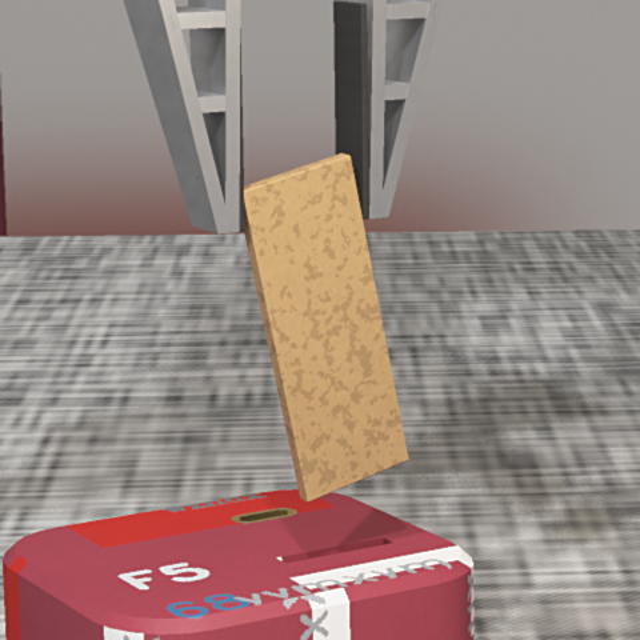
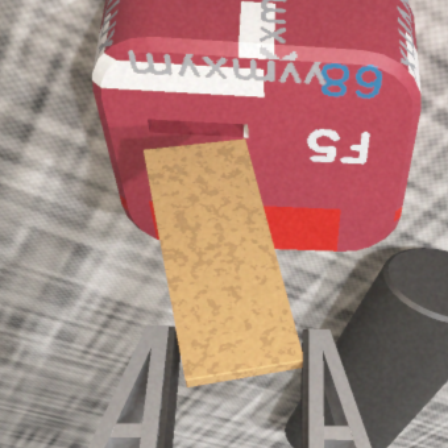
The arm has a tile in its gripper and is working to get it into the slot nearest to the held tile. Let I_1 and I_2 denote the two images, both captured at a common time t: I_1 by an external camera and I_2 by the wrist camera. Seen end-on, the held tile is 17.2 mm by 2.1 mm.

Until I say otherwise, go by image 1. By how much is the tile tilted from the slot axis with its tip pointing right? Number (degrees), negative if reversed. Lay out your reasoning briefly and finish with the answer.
Tip at [355, 479]
30 mm back along its center line: [316, 286]
If it were straight, that would be at [352, 274]
The difference has a component of 36.5 px left
At about 7.14 px/mm, that's 36.5 / 7.14 = 5.1 mm
Its back end leans asin(5.1 / 30) = 10° that way, so its tip points right
So: 10
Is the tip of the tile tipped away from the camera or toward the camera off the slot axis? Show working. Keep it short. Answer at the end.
If it were straight, the tile would be seen about 75° from end-on
It's seen about 67° from end-on
Its back end leans 75 - 67 = 8° toward the camera, so its tip points away from the camera
So: Away
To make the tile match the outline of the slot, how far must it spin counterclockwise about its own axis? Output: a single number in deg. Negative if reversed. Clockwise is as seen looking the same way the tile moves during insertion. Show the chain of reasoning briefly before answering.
Across its tip, its midline runs from [304, 501] to [405, 458]
Matched to the slot, that would run from [304, 501] to [405, 458]
So it's rolled about 0°
So: 0
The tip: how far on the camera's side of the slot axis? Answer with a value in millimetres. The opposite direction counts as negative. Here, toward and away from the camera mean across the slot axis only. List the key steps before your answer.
Image 1: tip at [355, 479], slot at [335, 550]
Image 2: tip at [195, 148], slot at [198, 128]
Let g be the gap along the axis, d the offset away from image 1's camera, and s the offset to the right in image 1
s ≈ 2.9 mm
In image 1 it looks 10.1 mm out along the axis: 0.96 g + 0.29 d = 10.1
In image 2 it looks 3.3 mm out along the axis: 0.69 g + 0.67 d - 0.26 s = 3.3
Solving: g = 12.6 mm, d = -6.9 mm
So: 6.9
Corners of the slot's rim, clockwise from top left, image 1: [276, 557], [383, 537], [394, 542], [286, 563]
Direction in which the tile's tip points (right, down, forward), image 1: [0.15, 0.92, 0.35]
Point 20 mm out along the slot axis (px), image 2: [191, 211]
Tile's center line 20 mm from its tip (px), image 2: [214, 235]
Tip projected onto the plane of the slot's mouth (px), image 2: [200, 96]
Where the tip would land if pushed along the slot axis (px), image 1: [356, 563]
